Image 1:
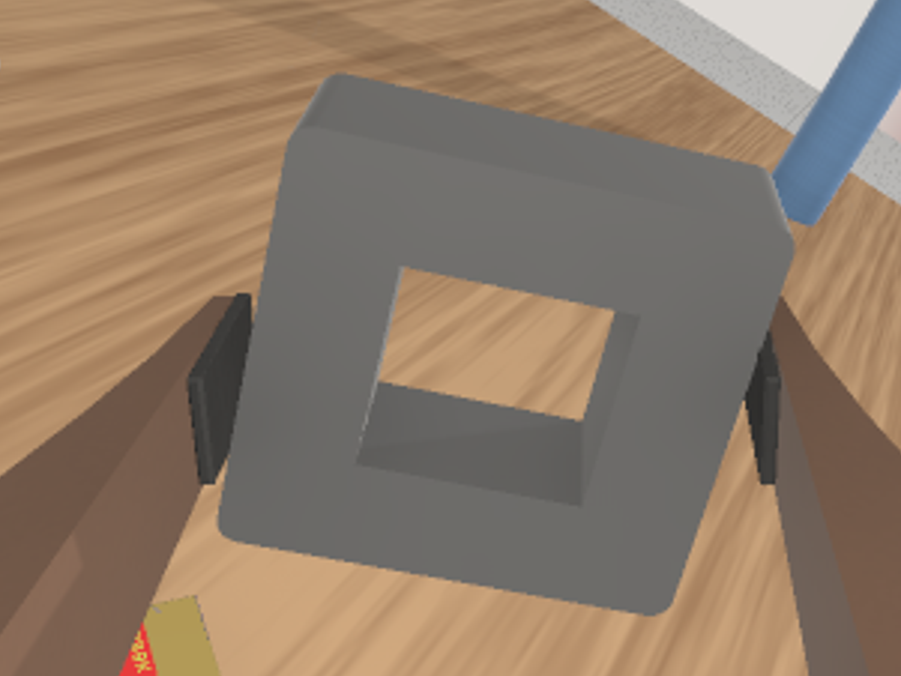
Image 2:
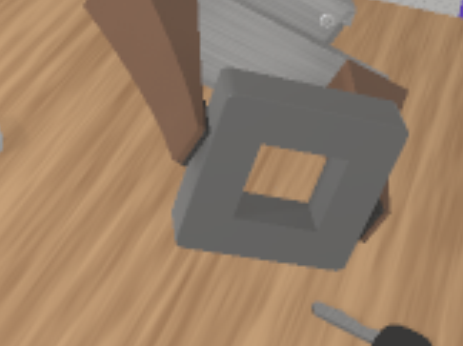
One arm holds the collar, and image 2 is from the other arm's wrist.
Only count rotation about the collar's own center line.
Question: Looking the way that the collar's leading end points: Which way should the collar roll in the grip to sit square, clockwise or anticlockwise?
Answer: Anticlockwise

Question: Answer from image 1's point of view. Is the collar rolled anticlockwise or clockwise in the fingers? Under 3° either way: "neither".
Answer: Clockwise

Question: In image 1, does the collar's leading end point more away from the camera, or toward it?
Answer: Away

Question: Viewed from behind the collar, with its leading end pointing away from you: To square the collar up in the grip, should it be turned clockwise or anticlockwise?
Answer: Anticlockwise
